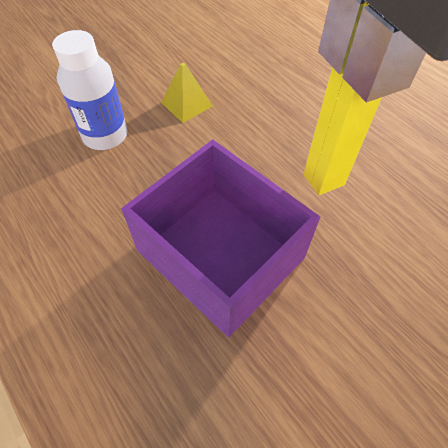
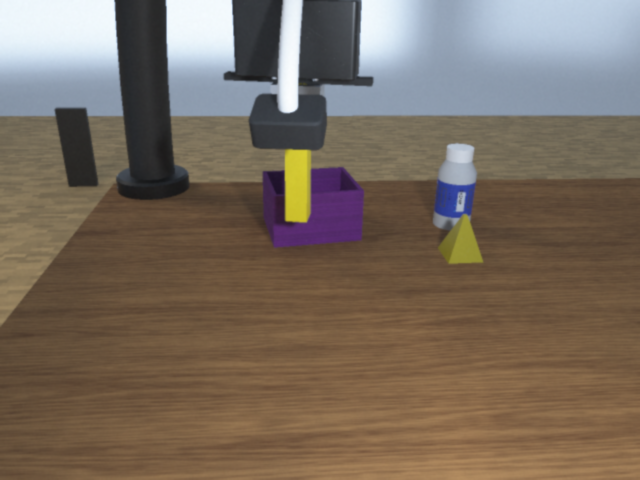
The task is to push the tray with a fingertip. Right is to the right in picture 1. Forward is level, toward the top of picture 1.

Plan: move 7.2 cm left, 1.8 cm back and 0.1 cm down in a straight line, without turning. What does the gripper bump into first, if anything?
The tray
